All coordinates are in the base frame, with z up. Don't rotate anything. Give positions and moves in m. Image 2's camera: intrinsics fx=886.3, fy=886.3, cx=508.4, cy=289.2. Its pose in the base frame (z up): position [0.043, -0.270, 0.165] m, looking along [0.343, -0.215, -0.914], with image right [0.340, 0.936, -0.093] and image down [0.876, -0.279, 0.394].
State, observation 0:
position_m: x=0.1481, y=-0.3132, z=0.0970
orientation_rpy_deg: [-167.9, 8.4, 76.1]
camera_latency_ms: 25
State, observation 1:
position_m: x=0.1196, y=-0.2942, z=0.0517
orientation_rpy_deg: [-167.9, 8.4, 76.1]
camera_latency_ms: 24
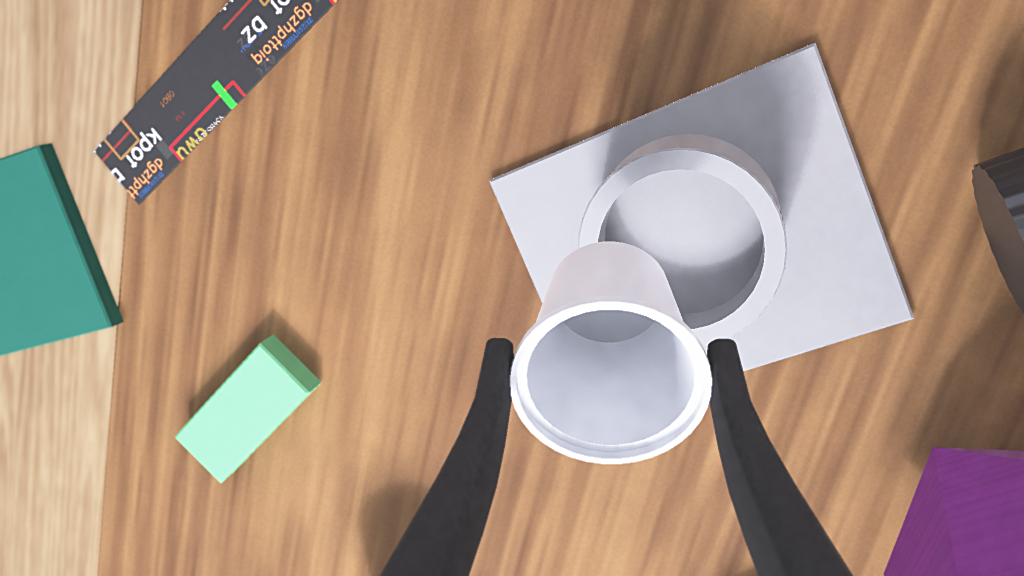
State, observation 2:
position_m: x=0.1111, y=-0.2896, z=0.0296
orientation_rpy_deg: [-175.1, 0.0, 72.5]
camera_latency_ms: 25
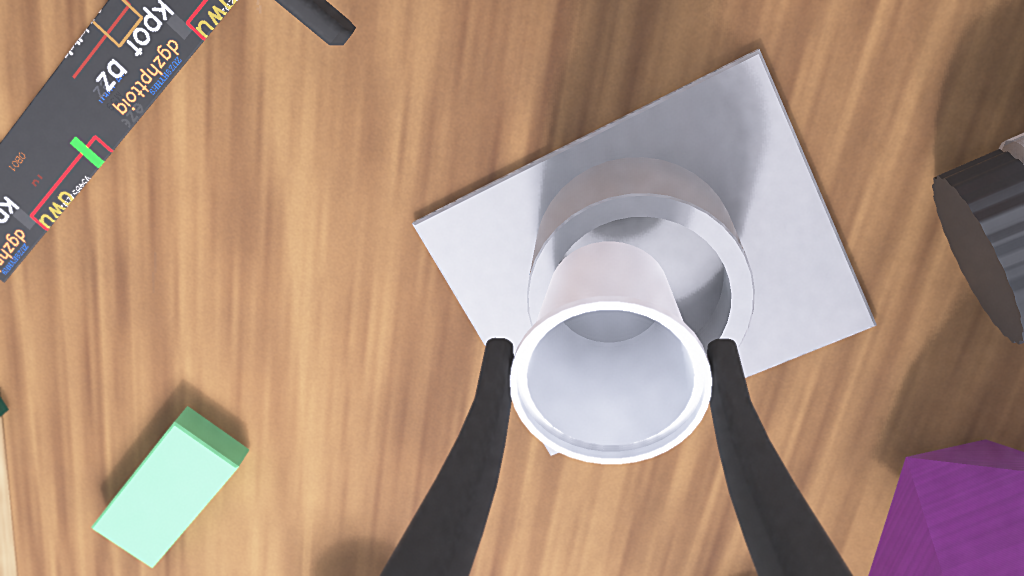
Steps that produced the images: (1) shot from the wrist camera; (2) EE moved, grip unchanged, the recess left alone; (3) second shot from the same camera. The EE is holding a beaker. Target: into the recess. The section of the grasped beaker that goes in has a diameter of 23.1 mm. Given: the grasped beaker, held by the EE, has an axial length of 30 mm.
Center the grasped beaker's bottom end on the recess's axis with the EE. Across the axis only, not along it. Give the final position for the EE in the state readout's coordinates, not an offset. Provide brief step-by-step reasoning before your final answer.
Now at x=0.1111, y=-0.2896, z=0.0296
Move by x=0.0058, y=0.0047, z=0.0000
x: 0.1111 + 0.0058 = 0.1169
y: -0.2896 + 0.0047 = -0.2849
z: 0.0296 + 0.0000 = 0.0296
Answer: x=0.1169, y=-0.2849, z=0.0296

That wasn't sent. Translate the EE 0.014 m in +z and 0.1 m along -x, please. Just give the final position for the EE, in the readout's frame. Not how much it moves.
x=0.0111, y=-0.2896, z=0.0436

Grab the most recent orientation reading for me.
[-175.1, 0.0, 72.5]

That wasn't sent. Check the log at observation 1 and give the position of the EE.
x=0.1196, y=-0.2942, z=0.0517
